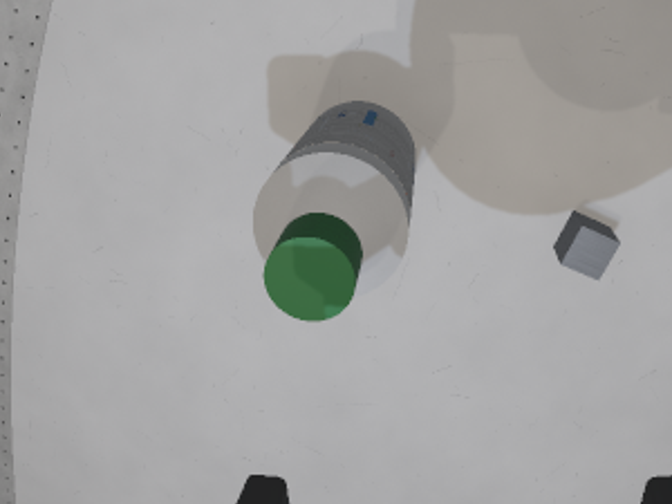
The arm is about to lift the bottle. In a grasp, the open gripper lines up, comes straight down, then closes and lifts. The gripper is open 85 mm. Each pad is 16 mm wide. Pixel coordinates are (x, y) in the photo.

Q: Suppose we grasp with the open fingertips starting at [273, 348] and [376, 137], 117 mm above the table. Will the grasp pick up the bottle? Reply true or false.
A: true
